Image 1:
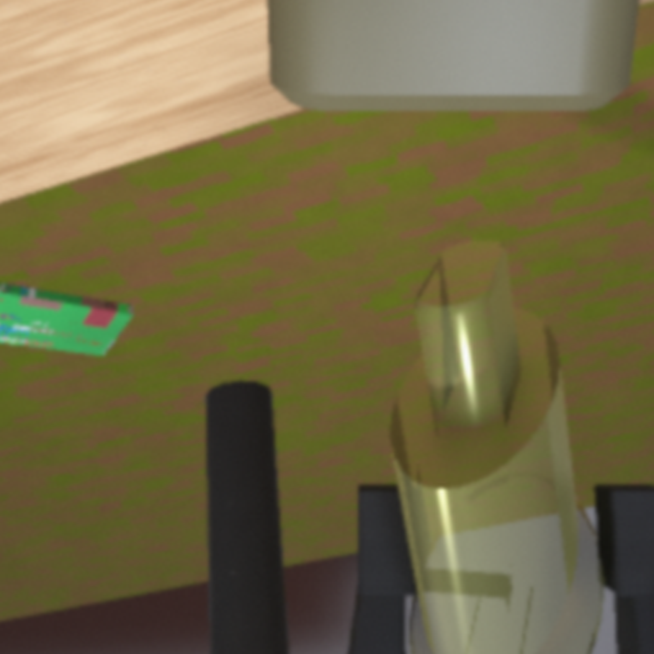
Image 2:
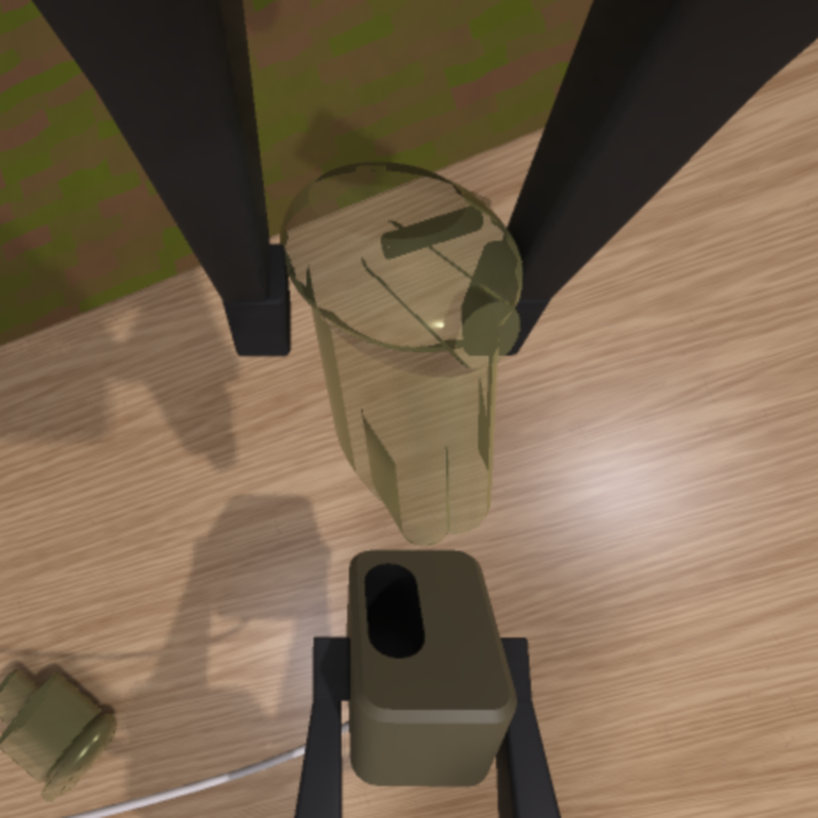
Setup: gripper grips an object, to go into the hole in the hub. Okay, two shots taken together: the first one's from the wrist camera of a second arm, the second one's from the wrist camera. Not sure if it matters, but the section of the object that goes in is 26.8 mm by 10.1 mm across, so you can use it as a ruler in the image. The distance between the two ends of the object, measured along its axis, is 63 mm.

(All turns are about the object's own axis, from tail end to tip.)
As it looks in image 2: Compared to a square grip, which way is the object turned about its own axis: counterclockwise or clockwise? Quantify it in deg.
counterclockwise, 18°
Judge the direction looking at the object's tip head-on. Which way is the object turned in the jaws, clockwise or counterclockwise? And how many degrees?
clockwise, 18°
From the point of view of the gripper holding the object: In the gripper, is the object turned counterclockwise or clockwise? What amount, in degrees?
counterclockwise, 18°
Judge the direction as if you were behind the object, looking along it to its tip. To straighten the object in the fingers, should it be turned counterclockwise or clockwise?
clockwise
